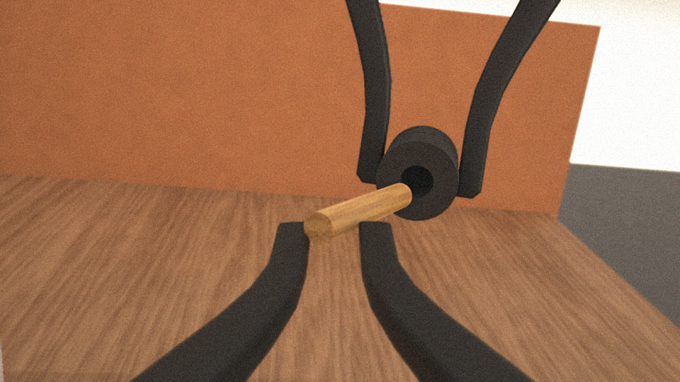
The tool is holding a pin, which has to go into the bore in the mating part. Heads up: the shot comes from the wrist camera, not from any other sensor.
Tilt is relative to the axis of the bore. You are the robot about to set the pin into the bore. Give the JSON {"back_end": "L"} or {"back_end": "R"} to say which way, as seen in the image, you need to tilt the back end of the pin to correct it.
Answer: {"back_end": "R"}
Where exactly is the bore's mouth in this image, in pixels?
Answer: (416,181)
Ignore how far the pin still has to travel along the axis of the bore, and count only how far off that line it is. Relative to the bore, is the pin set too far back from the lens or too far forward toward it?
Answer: Too far back from the lens, 4.0 mm.
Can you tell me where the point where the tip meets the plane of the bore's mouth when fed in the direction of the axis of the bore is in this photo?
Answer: (400,194)
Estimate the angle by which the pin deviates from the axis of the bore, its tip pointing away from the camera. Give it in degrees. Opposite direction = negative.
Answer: 1
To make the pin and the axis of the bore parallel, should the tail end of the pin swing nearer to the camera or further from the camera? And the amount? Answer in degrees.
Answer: 1 degree further
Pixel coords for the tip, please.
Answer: (400,195)
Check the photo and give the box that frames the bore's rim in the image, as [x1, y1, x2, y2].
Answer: [399, 165, 433, 198]
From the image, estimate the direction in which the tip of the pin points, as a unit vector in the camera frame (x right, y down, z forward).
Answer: [0.46, -0.14, 0.87]
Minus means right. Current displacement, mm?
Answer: 2.7 mm
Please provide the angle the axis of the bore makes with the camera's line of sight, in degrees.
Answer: 15
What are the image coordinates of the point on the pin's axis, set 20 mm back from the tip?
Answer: (363,210)
